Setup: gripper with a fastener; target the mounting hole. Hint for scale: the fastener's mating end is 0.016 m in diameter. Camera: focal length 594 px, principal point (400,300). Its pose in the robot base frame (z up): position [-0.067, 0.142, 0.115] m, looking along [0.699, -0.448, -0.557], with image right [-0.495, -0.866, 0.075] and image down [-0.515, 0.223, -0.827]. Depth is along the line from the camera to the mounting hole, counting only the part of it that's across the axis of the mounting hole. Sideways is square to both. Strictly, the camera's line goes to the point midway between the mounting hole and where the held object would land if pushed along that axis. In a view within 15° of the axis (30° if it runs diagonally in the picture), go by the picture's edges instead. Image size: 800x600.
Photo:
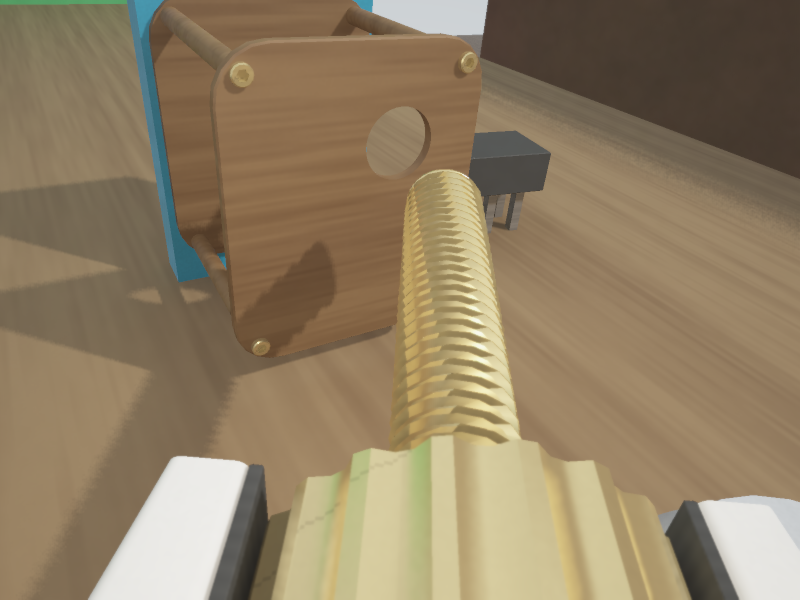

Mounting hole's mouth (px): (399,144)
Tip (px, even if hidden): (443,202)
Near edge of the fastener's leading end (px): (419,179)
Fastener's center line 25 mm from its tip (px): (446,266)
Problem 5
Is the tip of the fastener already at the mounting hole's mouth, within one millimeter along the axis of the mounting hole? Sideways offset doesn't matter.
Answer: No
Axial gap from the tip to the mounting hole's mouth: 19.2 mm
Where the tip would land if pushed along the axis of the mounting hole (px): (397,169)
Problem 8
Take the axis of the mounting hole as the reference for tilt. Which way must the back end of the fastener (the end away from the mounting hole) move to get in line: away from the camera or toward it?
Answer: Away from the camera
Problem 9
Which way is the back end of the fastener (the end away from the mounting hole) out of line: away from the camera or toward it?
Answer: Toward it
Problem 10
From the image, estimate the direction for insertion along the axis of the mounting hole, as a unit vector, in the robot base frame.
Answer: [1.00, 0.00, 0.00]
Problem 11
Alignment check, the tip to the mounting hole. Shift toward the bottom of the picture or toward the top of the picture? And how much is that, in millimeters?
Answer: 4.8 mm up
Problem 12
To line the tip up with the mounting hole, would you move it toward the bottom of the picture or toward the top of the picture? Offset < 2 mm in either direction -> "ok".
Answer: Up
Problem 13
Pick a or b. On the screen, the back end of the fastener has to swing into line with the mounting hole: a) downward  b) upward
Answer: b
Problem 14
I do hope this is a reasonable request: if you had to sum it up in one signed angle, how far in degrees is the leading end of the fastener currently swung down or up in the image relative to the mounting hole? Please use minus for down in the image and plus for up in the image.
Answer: +19°
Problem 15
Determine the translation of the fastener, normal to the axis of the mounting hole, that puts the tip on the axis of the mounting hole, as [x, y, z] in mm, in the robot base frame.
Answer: [0.0, 0.1, 6.0]
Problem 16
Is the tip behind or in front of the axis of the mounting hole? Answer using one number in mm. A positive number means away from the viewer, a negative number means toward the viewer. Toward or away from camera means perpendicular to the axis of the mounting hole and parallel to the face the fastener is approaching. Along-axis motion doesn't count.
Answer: 3.5
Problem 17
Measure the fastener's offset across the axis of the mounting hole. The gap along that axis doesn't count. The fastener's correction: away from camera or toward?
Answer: Toward the camera.
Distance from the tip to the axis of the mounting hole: 6.0 mm
